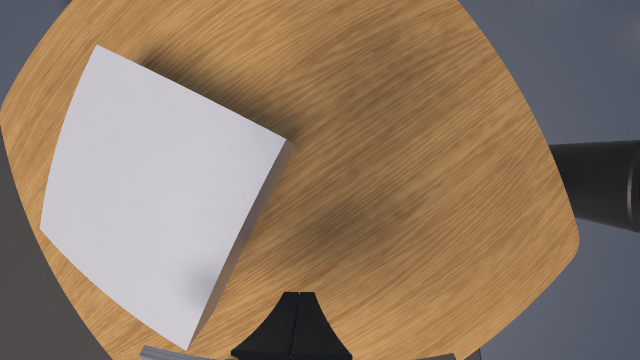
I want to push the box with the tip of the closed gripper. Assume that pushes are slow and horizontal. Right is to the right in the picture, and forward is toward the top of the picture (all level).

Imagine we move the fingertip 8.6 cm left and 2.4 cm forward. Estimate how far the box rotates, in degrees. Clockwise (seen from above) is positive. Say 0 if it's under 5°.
21
